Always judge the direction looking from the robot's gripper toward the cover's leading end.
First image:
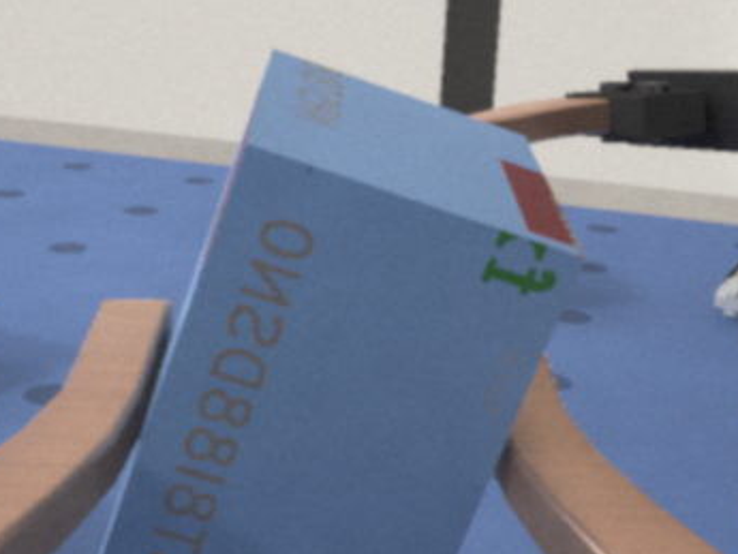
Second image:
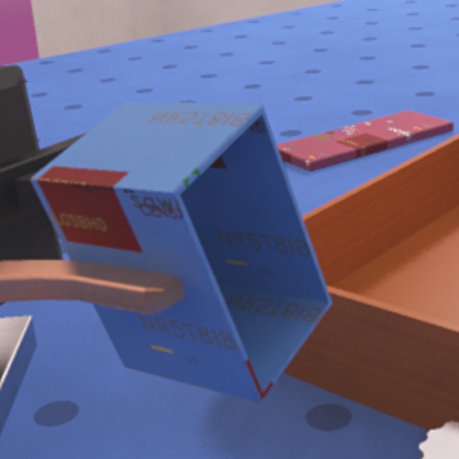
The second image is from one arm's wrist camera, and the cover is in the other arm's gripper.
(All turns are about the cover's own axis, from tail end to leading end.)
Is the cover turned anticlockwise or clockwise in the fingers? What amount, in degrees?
clockwise, 17 degrees
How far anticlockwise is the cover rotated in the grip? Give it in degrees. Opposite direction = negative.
-17
